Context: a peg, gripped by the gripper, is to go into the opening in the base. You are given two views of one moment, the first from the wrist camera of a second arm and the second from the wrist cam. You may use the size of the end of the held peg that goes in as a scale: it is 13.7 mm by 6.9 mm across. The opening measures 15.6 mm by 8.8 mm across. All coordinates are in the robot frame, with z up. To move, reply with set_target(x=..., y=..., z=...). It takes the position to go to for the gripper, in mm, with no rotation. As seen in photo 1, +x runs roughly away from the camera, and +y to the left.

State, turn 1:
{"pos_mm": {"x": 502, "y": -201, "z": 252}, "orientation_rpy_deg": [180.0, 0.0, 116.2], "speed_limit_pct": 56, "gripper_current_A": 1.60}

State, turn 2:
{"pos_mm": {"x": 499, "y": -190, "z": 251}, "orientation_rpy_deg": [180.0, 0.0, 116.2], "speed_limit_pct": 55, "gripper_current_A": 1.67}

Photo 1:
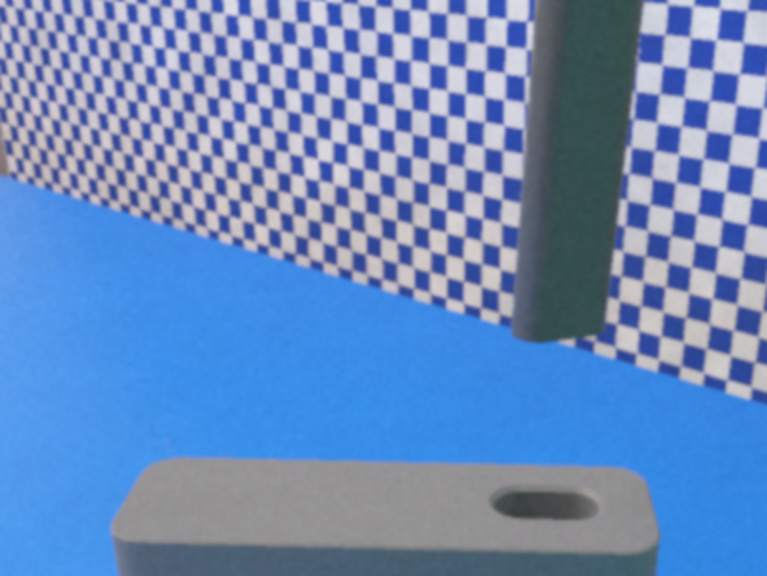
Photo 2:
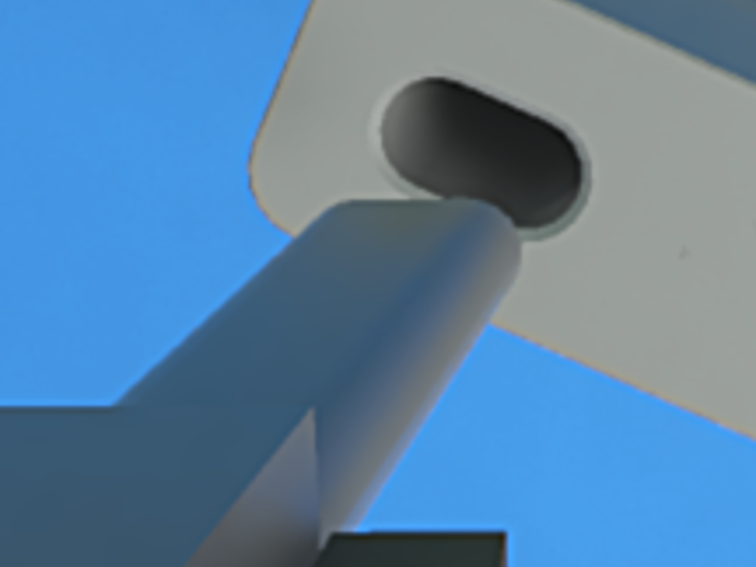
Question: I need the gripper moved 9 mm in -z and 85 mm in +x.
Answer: set_target(x=584, y=-190, z=242)

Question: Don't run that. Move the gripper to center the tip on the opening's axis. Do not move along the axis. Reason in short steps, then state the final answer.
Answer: Now at {"x": 499, "y": -190, "z": 251}
Move by {"x": 1, "y": 0, "z": 0}
x: 499 + 1 = 500
y: -190 + 0 = -190
z: 251 + 0 = 251
So: set_target(x=500, y=-190, z=251)

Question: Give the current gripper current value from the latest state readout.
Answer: 1.67 A

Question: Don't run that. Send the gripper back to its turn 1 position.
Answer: set_target(x=502, y=-201, z=252)
